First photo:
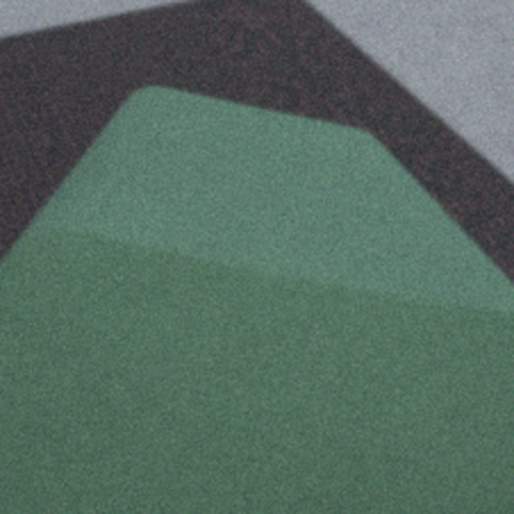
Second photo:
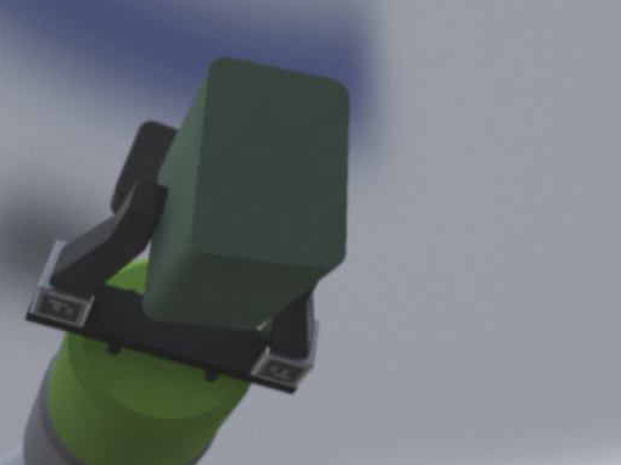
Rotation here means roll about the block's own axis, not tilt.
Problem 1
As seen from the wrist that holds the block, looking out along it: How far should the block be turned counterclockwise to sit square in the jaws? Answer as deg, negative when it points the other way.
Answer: 11
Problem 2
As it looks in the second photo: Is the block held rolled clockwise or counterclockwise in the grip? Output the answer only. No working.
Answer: counterclockwise
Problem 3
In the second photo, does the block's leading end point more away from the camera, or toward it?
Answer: toward
